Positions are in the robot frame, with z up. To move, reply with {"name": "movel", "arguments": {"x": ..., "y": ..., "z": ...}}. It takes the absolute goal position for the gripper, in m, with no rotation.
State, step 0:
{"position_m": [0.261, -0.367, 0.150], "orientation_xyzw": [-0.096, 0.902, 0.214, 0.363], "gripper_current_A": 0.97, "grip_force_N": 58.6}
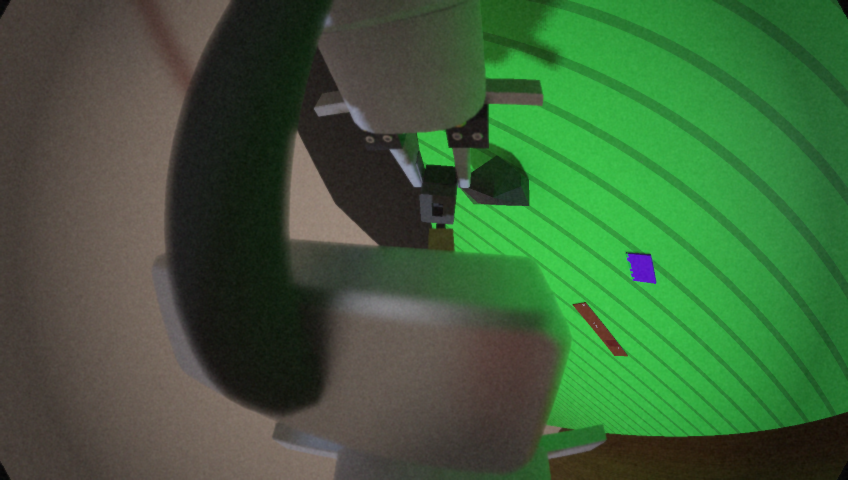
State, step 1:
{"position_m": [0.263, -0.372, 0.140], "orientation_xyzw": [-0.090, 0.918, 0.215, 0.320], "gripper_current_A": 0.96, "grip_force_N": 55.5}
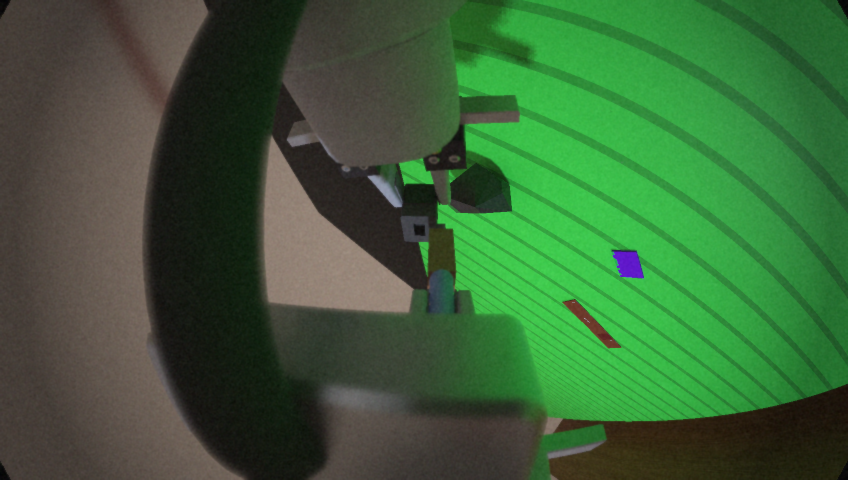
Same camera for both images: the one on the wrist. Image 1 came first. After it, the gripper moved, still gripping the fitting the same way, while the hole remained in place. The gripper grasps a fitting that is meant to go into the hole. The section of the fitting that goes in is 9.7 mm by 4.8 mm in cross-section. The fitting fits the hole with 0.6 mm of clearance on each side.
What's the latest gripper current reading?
0.96 A
